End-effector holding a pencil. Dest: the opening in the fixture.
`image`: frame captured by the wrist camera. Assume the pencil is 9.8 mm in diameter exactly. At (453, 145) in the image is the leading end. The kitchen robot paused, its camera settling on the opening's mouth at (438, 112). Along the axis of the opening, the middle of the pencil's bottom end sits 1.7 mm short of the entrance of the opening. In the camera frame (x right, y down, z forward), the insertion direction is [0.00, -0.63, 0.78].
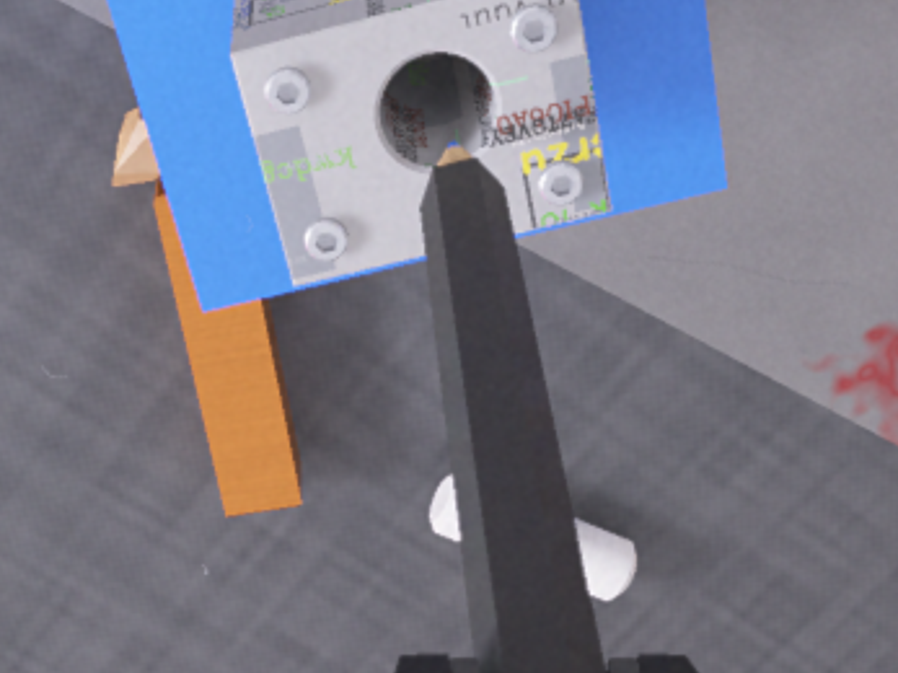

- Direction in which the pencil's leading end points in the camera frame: [0.00, -0.62, 0.78]
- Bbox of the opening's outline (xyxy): [379, 54, 496, 169]
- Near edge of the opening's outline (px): (428, 55)
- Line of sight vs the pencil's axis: 22 degrees

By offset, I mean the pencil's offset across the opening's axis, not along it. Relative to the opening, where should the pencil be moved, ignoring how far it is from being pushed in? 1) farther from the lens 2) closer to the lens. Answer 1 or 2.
2

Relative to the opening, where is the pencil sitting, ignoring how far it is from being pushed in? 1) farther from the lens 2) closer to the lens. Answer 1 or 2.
1
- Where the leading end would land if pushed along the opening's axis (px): (452, 139)
